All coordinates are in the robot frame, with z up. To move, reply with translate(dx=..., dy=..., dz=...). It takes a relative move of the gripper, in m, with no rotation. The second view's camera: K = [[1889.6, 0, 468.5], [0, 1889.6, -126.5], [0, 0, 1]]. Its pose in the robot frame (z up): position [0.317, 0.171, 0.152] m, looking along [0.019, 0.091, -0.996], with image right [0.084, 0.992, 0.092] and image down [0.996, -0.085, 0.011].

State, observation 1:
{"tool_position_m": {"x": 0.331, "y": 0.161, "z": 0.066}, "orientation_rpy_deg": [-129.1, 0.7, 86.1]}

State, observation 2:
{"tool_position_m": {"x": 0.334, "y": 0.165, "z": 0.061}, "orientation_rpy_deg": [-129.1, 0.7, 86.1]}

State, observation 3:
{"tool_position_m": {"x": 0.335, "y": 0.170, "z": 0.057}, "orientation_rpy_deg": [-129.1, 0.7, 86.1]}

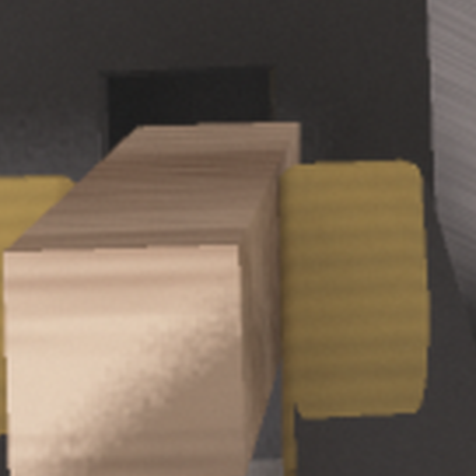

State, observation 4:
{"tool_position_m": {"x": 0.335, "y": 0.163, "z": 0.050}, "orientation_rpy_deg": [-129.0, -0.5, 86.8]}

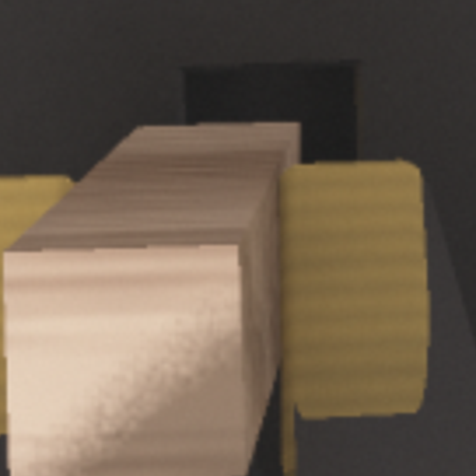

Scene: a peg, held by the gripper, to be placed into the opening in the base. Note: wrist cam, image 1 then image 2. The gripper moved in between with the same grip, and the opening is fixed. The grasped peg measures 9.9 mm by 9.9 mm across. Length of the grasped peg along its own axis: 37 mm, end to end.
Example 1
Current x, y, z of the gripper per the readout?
{"x": 0.335, "y": 0.163, "z": 0.050}
